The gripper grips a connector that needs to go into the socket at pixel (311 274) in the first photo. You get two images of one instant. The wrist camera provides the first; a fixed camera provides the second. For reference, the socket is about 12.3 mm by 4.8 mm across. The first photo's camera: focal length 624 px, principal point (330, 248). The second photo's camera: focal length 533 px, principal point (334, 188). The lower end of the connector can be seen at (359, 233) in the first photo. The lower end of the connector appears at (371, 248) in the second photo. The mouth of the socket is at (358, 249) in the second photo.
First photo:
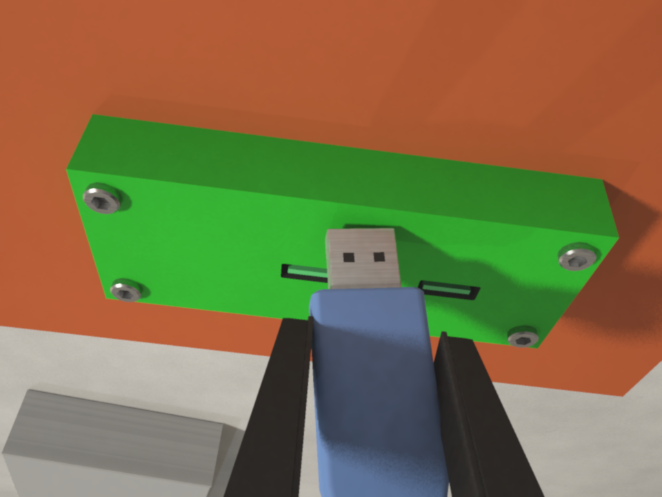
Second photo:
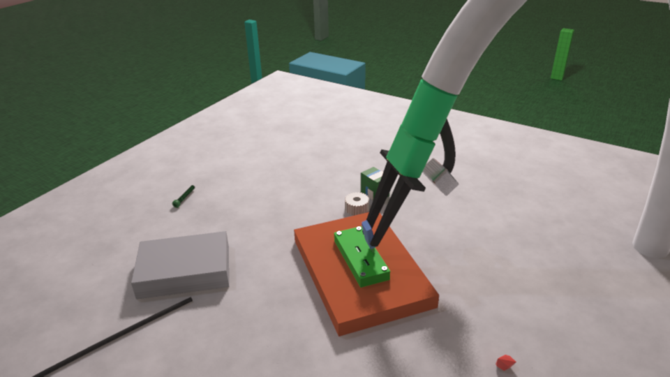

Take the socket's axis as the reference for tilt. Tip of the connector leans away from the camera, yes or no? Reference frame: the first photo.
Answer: No

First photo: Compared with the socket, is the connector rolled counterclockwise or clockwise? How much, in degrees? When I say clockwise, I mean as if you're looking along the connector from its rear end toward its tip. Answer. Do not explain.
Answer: 0.2 deg counterclockwise

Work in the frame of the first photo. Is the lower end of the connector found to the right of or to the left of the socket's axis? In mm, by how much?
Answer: 8 mm right

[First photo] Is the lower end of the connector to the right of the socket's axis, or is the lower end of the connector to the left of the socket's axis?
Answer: right

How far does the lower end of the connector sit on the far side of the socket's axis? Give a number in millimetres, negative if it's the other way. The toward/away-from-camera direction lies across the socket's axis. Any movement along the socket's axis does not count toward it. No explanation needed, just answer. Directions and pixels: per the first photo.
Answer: -15

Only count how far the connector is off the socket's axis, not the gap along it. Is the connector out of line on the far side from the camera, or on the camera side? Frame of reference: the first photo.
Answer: On the camera side, 15 mm.

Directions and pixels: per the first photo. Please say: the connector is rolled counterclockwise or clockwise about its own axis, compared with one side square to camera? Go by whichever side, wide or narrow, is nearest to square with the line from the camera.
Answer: clockwise
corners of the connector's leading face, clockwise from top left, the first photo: (327, 228), (394, 227), (389, 238), (324, 239)
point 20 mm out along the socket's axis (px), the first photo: (301, 363)
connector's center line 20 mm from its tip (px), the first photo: (369, 341)
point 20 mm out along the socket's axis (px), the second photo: (358, 236)
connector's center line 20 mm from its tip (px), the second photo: (369, 239)
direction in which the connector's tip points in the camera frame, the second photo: [0.18, 0.67, 0.72]
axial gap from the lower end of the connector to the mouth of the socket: 2 mm
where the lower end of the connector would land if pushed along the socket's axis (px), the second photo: (371, 249)
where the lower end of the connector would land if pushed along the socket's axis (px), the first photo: (359, 226)

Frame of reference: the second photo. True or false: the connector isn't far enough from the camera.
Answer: True

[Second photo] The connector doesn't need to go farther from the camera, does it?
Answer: Yes, it does.

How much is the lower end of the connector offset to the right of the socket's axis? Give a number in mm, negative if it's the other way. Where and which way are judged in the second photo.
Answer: +18

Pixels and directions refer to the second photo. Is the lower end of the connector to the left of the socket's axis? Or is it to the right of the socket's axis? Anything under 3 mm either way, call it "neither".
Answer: right
